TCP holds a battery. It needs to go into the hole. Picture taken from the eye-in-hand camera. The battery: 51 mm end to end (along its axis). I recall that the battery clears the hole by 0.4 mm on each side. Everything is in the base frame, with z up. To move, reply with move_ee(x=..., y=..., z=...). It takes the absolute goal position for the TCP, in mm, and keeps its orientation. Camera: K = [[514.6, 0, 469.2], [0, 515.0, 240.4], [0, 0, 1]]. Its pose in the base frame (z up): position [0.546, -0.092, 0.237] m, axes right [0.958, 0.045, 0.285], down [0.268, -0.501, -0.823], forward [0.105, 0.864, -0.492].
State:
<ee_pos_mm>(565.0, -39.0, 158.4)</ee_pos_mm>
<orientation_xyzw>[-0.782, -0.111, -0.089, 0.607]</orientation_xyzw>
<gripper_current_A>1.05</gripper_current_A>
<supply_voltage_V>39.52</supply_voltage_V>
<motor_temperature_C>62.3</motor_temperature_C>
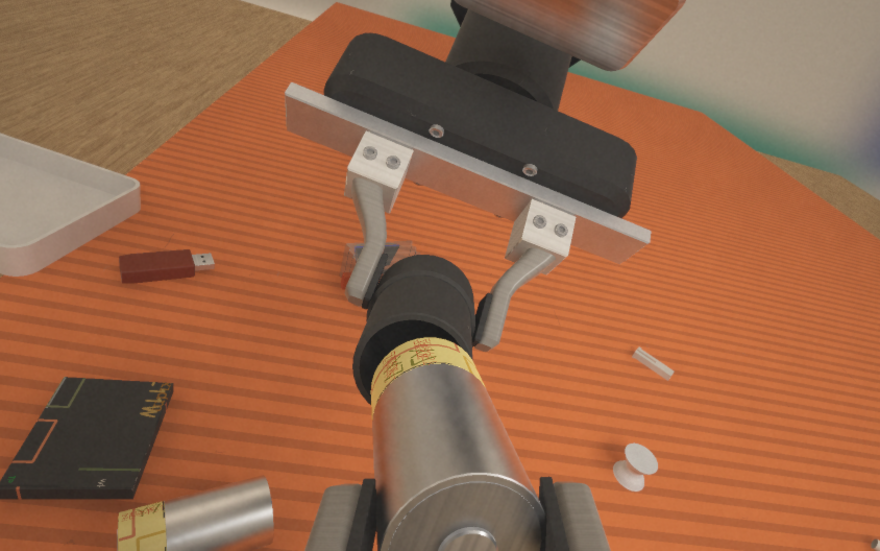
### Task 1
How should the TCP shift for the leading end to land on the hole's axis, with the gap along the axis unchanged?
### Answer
move_ee(x=561.2, y=-38.7, z=159.1)
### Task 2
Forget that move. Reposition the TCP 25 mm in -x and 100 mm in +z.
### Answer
move_ee(x=540.0, y=-39.0, z=258.4)
